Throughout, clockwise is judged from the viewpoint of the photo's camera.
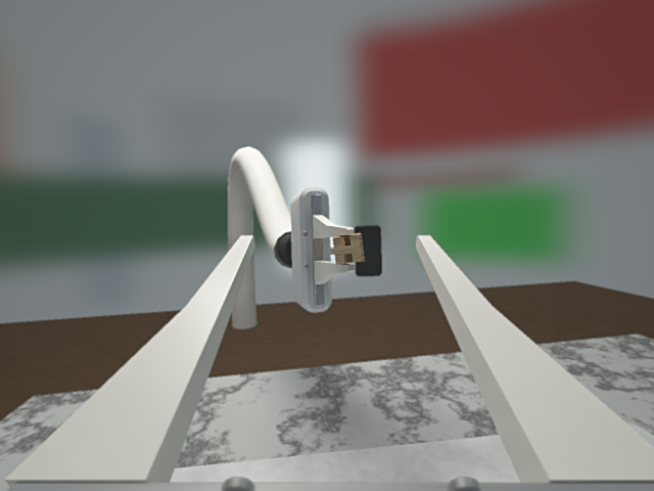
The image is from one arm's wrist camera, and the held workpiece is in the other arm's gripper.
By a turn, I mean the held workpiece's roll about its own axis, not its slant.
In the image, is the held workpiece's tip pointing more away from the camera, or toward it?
Toward
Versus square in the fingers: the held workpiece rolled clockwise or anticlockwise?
Anticlockwise
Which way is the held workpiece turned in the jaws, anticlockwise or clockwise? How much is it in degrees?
Anticlockwise, 6°
